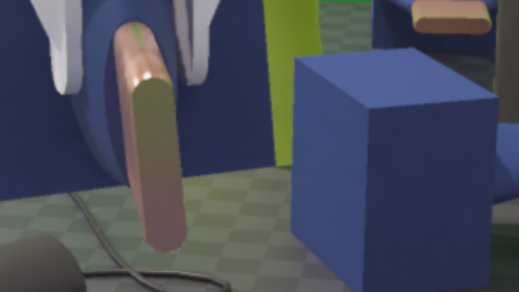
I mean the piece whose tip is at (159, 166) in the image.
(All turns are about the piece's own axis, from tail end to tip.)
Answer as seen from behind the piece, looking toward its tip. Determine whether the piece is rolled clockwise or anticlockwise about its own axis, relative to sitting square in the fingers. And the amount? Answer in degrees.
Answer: clockwise, 6°
